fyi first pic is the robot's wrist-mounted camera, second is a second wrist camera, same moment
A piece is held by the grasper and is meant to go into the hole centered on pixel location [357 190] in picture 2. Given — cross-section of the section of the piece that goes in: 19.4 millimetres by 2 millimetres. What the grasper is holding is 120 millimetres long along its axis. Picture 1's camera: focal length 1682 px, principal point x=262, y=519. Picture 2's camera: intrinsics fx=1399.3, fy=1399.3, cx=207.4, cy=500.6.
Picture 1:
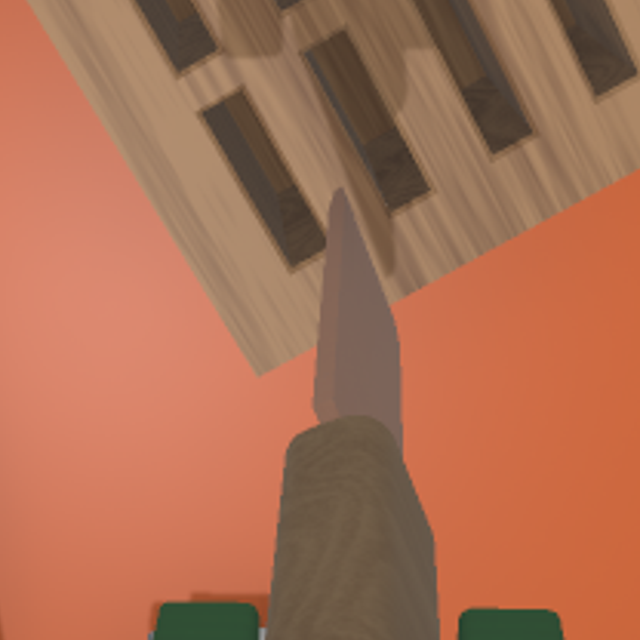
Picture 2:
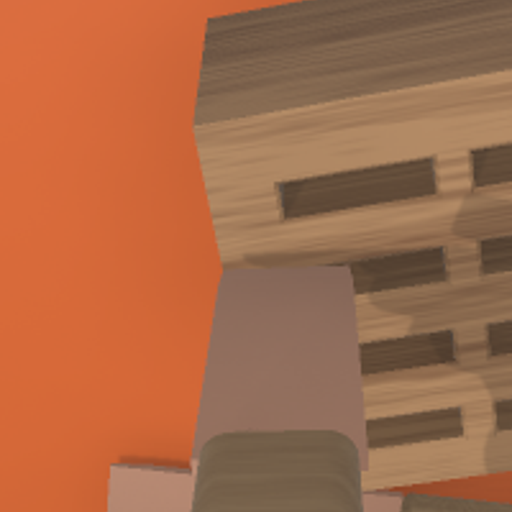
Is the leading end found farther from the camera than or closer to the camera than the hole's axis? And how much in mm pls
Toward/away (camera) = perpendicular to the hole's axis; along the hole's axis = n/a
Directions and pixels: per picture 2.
7.9 mm farther
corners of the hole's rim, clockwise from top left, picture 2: x=278, y=185, x=433, y=159, x=437, y=195, x=284, y=221
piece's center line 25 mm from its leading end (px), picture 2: x=284, y=334
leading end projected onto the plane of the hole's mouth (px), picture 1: x=358, y=235
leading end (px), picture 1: x=365, y=255
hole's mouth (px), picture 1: x=267, y=182
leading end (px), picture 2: x=286, y=270

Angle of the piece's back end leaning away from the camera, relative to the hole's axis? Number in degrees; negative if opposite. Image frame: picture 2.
-7

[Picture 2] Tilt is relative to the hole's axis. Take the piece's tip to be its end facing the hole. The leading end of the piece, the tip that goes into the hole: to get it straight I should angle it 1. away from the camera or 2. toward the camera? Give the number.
2
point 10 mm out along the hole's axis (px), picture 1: x=271, y=202
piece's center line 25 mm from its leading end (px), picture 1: x=363, y=333

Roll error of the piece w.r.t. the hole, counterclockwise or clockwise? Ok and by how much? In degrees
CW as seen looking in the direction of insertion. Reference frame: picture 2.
8 degrees clockwise

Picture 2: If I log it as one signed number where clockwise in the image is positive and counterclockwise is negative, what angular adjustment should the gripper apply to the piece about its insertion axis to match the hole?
-8°
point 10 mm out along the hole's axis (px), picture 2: x=361, y=218
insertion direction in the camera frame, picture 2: [0.04, -0.58, 0.81]
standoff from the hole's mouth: 9.1 mm
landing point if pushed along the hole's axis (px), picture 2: x=286, y=244
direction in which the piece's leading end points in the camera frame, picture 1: [0.06, -0.48, 0.87]
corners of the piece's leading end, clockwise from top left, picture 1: x=335, y=189, x=342, y=186, x=394, y=320, x=387, y=322

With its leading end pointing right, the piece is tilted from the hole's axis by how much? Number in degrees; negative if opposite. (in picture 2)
0

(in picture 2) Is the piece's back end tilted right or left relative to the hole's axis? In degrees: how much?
0 degrees
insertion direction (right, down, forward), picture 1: [-0.04, -0.43, 0.90]

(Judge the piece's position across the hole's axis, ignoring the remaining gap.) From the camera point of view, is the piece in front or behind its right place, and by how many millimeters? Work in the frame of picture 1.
Behind, 10.0 mm

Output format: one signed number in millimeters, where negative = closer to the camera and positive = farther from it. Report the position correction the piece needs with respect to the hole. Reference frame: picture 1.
-10.0
